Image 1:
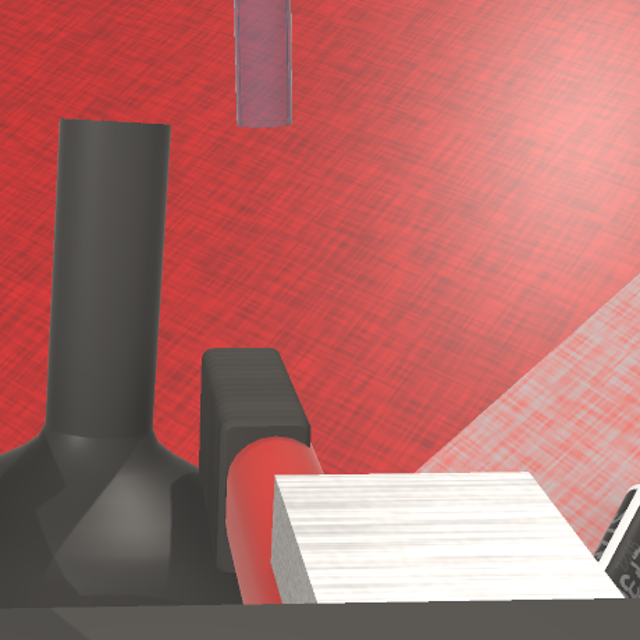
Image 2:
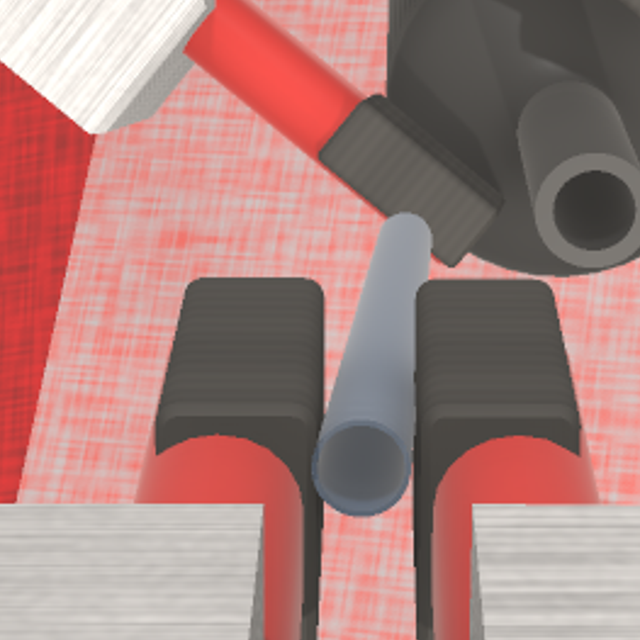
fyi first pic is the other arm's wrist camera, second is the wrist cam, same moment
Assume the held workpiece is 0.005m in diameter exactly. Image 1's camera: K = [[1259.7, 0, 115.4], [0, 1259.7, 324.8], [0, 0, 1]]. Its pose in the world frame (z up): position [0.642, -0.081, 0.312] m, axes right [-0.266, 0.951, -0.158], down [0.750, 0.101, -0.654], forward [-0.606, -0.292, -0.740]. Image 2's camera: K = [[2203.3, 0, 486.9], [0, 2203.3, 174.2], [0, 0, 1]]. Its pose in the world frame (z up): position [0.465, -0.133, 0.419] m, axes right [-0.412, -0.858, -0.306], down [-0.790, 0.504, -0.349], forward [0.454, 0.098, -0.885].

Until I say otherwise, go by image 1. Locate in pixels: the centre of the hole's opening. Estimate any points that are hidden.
(115, 121)

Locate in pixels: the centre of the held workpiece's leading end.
(264, 123)

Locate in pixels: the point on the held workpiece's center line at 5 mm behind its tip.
(263, 67)

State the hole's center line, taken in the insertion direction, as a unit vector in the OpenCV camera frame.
[-0.06, 0.99, 0.16]

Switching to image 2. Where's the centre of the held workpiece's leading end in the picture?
(405, 239)

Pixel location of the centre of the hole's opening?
(594, 210)

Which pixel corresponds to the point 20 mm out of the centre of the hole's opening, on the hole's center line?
(614, 275)

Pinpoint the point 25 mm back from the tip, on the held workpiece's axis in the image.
(398, 276)

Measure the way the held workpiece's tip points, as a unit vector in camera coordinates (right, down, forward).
[-0.01, -0.09, 1.00]

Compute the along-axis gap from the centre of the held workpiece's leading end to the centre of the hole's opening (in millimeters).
0.6

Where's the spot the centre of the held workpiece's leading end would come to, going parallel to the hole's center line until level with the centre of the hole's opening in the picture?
(405, 237)

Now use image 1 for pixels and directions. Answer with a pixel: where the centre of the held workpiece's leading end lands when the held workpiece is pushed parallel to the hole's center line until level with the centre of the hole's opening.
(264, 130)

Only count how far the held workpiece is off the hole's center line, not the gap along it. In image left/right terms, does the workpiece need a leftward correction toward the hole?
Yes

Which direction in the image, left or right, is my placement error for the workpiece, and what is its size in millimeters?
Right, 14.1 mm

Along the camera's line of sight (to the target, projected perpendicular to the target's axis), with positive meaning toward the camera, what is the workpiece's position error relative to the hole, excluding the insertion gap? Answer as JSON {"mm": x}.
{"mm": 10.8}

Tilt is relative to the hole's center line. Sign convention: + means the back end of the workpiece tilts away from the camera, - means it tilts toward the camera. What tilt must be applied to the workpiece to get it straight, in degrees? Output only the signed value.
+8

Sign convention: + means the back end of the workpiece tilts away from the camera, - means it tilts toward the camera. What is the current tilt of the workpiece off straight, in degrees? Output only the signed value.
-8

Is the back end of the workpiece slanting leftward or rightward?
It slants leftward.

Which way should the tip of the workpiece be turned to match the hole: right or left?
Left
